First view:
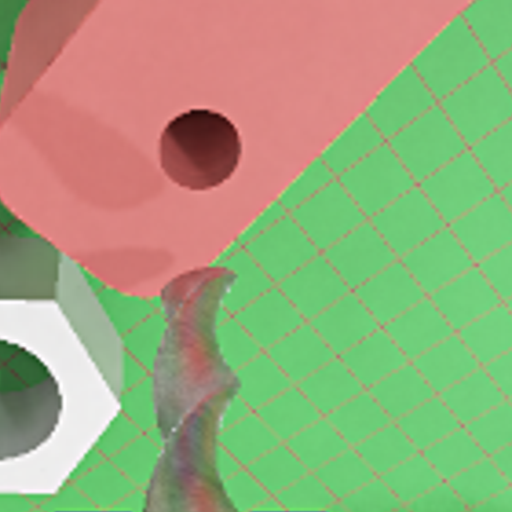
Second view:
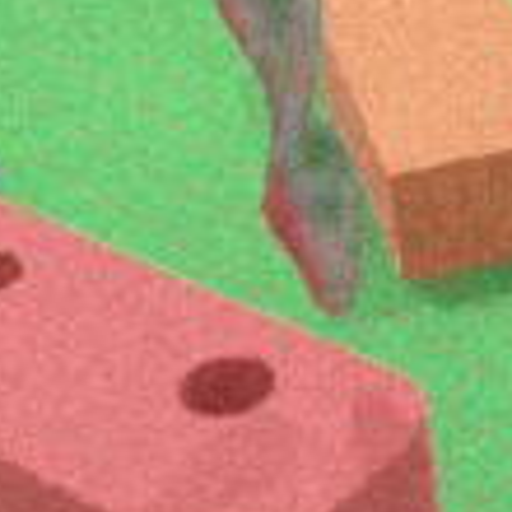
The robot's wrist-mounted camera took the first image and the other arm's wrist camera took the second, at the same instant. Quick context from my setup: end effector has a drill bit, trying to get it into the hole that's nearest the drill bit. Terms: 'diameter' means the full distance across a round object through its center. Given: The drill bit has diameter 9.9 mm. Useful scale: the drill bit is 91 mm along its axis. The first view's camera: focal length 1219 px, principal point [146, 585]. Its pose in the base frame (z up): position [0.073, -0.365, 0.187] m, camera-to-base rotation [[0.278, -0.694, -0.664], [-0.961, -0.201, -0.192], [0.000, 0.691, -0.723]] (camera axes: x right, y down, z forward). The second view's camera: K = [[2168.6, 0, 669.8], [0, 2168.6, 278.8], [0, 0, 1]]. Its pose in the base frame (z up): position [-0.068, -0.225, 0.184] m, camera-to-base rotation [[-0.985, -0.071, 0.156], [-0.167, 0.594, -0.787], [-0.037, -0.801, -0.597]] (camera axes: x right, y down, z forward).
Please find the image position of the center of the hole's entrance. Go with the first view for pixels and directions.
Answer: [199, 150]
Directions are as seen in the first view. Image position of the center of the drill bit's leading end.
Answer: [198, 285]
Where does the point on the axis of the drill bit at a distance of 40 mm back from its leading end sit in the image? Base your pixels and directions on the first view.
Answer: [194, 480]
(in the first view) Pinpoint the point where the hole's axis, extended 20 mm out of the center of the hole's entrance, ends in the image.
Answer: [205, 228]
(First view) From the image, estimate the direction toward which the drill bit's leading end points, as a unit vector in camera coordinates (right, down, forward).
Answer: [0.04, -0.67, 0.74]
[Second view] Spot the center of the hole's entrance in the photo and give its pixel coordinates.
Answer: [226, 386]
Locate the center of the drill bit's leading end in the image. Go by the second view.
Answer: [329, 289]
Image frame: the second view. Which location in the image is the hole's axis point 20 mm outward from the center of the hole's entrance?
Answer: [194, 230]
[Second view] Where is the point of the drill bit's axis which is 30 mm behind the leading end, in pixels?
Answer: [277, 41]
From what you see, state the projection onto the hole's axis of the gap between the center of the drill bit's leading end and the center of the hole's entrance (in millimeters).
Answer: 11.3 mm
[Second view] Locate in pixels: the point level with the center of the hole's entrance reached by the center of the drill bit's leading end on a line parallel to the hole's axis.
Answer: [343, 375]
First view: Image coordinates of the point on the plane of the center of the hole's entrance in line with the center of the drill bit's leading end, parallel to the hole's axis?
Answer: [195, 241]
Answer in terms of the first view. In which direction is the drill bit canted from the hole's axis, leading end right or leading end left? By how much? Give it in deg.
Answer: right, 2°
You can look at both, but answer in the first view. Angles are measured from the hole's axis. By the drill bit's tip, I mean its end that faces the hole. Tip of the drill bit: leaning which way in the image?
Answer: Right
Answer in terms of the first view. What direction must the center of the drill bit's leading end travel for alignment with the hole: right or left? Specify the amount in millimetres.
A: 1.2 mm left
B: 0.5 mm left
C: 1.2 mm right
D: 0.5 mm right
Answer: C
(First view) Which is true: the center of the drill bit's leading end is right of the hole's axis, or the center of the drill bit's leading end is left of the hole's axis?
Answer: left
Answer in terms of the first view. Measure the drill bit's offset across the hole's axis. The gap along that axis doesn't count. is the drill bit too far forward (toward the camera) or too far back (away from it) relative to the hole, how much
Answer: too far back, 12.1 mm
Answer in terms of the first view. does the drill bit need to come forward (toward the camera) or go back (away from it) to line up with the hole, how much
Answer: forward, 12.1 mm
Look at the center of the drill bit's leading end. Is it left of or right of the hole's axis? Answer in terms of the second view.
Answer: right
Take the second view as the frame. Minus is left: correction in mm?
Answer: -12.0 mm
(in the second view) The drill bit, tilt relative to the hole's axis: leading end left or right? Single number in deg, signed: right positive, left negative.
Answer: 2
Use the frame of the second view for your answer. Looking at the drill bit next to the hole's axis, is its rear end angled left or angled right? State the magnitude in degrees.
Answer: left, 2°
